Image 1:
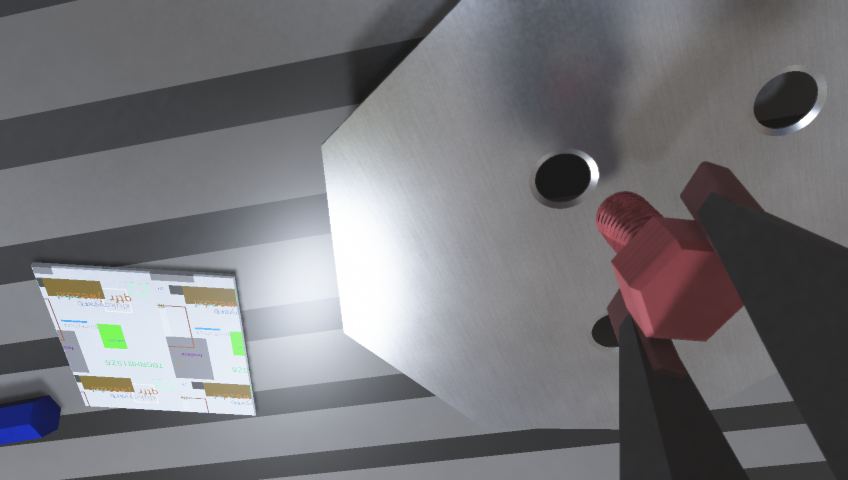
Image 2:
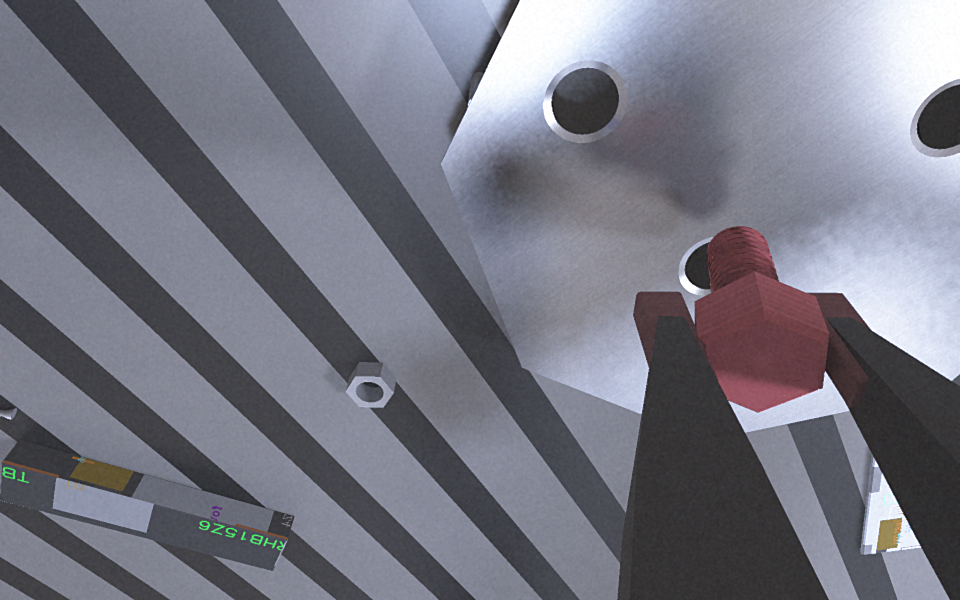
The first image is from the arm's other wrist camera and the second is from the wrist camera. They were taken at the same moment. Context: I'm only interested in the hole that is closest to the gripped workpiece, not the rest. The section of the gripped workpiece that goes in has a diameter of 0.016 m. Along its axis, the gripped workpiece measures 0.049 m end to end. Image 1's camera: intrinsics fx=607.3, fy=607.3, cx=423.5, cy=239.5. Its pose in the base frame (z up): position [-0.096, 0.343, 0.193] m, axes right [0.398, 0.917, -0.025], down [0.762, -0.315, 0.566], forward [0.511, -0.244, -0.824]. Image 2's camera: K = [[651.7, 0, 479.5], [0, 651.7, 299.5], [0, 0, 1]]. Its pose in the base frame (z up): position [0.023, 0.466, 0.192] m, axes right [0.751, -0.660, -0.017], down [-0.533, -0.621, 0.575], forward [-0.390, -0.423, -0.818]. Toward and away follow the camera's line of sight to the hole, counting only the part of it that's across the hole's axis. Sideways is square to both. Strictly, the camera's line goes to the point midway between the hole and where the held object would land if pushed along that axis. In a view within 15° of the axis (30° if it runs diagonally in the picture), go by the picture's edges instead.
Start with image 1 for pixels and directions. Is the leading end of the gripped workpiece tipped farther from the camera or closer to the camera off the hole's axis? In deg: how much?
8 deg farther
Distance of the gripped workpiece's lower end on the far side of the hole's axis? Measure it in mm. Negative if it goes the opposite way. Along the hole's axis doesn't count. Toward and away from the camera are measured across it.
9.4
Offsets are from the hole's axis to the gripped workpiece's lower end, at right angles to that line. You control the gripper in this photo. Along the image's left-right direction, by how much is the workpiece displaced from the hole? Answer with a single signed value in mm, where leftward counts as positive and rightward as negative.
-11.9 mm
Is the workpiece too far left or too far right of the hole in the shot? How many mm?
Right, 11.9 mm
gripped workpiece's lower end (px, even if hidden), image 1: [621, 215]
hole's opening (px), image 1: [563, 179]
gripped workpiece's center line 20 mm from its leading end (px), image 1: [646, 242]
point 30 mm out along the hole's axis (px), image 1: [581, 232]
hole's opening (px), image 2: [714, 267]
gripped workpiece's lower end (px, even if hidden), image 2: [736, 250]
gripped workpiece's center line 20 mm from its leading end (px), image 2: [745, 291]
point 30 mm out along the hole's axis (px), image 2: [746, 327]
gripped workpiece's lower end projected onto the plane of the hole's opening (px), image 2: [720, 222]
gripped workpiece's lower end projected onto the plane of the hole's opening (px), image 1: [609, 188]
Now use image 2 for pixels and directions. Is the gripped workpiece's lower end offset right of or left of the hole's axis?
right
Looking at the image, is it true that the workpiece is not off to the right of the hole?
No
